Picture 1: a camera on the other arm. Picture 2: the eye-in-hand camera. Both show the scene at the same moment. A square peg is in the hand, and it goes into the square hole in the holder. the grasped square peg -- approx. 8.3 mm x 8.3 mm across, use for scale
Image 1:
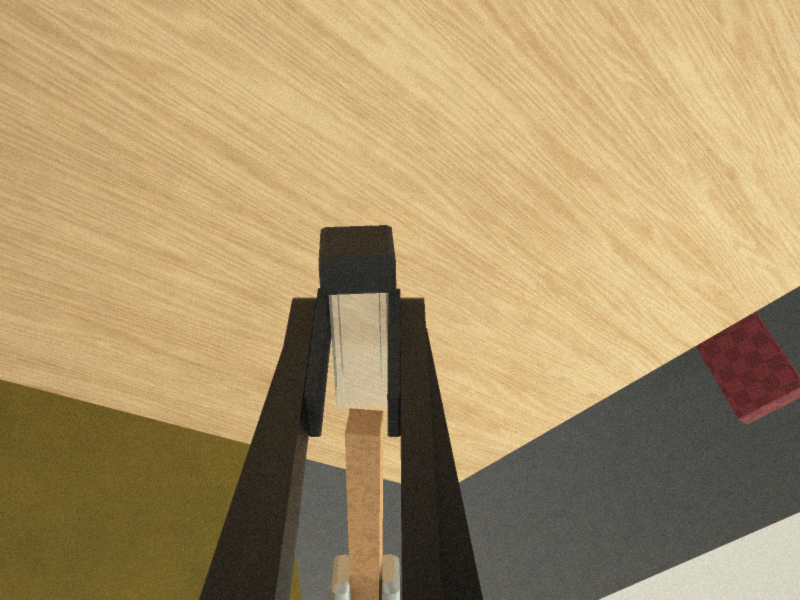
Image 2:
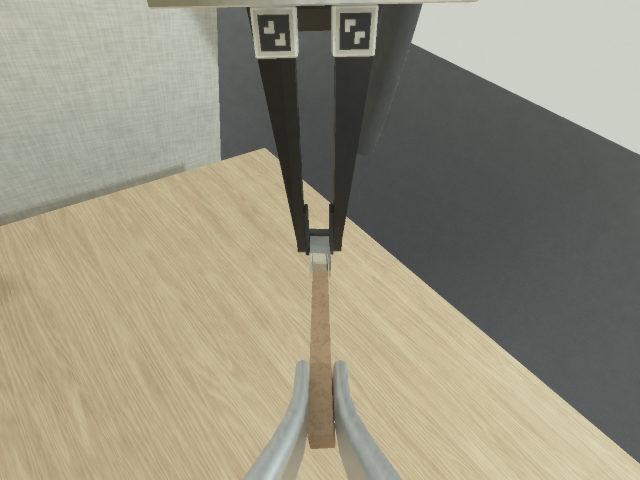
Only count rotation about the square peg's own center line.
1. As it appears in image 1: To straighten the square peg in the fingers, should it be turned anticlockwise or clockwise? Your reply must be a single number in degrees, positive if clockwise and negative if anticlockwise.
-6
